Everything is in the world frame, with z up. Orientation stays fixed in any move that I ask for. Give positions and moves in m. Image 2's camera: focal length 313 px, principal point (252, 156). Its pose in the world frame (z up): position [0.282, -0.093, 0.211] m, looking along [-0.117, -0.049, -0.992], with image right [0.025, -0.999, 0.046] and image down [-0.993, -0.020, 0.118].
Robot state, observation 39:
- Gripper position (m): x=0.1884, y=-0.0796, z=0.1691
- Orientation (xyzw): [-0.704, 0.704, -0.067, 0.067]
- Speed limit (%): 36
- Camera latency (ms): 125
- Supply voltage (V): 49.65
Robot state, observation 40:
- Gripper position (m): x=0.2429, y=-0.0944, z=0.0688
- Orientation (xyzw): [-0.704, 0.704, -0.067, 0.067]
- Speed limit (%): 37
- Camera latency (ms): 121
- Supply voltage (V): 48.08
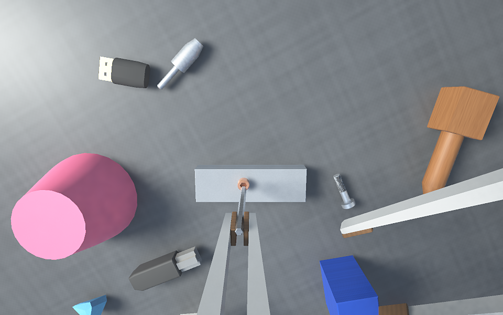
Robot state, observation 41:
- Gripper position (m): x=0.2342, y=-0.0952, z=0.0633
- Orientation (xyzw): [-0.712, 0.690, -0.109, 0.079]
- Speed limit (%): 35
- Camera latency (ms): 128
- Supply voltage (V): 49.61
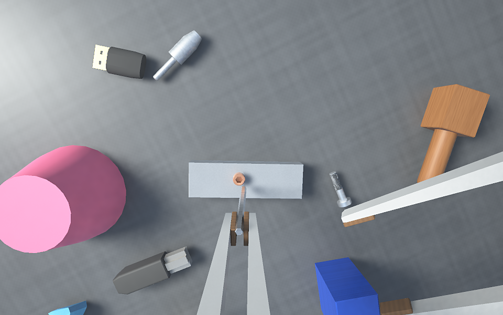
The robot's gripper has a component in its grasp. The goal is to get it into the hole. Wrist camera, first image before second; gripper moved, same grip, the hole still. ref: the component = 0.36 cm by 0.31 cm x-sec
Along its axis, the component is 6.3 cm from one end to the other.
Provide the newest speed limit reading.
35%

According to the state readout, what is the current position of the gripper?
x=0.2342, y=-0.0952, z=0.0633

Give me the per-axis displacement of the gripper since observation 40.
x=-0.0087, y=-0.0008, z=-0.0055
